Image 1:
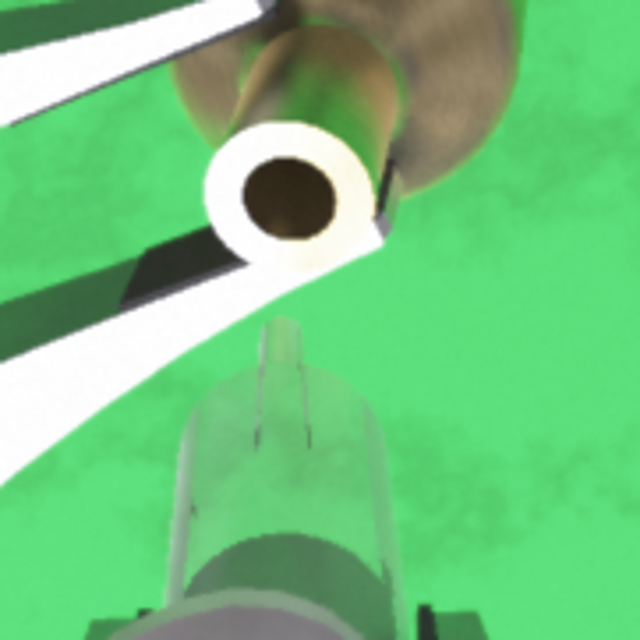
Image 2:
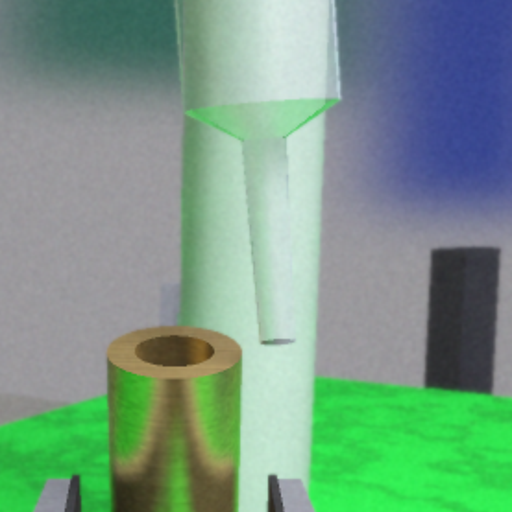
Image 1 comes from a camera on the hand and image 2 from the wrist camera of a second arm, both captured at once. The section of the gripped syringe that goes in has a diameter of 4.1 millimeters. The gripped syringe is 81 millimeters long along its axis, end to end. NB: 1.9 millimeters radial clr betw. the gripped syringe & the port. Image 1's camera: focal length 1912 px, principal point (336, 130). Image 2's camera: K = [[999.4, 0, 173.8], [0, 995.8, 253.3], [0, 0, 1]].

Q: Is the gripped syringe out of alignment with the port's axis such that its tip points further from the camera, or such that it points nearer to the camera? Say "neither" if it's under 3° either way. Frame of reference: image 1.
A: further
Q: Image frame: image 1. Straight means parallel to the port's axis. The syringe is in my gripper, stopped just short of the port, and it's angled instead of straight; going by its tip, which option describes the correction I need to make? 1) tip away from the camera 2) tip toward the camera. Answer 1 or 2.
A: 2
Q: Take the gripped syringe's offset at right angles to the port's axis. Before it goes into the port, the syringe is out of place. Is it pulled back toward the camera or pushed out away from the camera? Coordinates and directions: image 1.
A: Pushed out
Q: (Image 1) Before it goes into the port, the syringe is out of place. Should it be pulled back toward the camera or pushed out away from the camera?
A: Pulled back
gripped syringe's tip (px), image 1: (281, 335)
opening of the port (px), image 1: (289, 199)
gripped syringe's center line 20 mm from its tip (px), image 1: (283, 444)
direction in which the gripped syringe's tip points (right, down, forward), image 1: [-0.03, -0.28, 0.96]
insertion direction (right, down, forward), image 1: [0.13, -0.43, 0.89]
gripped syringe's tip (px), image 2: (277, 342)
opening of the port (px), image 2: (174, 350)
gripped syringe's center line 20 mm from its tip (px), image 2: (262, 128)
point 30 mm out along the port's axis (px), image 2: (174, 45)
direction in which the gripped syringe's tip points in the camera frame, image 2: [0.08, 0.99, 0.08]
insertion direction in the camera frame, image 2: [0.00, 0.95, 0.30]
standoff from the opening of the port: 3 mm
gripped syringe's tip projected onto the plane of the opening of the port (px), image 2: (276, 371)
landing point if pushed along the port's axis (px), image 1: (287, 316)
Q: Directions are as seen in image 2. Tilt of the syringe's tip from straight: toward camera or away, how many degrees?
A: Toward, 12°
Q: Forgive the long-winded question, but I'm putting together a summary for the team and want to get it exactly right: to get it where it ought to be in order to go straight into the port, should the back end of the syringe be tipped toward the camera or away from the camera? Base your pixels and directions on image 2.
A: Toward
